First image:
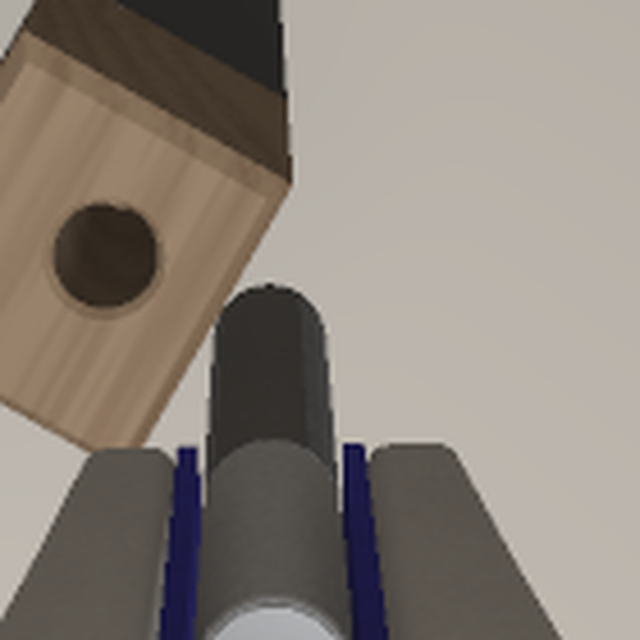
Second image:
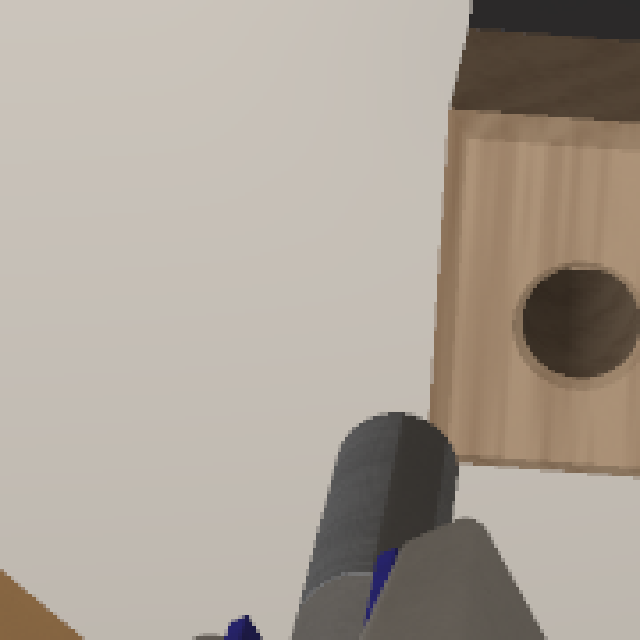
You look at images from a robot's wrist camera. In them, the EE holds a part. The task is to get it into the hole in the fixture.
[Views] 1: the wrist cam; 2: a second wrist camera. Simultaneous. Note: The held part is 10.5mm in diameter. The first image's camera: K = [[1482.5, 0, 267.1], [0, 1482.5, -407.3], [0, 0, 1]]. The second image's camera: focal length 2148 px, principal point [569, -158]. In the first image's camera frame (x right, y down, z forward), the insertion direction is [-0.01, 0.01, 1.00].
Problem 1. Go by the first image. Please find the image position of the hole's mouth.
[104, 259]
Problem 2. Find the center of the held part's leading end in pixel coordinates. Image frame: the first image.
[269, 338]
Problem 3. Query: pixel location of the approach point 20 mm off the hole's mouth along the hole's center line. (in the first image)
[82, 358]
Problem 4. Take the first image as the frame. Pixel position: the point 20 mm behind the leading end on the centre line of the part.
[271, 463]
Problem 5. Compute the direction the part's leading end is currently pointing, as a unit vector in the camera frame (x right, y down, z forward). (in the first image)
[-0.01, 0.01, 1.00]
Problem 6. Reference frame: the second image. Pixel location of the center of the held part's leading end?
[397, 467]
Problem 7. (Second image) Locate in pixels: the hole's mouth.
[581, 326]
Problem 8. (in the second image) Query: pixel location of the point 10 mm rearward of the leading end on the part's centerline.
[385, 526]
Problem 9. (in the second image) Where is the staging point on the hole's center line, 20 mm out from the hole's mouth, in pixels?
[577, 426]
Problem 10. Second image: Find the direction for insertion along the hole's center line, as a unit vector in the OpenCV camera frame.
[0.02, -0.19, 0.98]
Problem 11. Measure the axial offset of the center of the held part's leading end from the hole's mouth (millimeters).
15
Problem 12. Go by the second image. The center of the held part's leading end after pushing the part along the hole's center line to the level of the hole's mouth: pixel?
[413, 390]
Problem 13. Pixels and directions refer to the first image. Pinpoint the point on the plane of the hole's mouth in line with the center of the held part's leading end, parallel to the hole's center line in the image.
[267, 267]
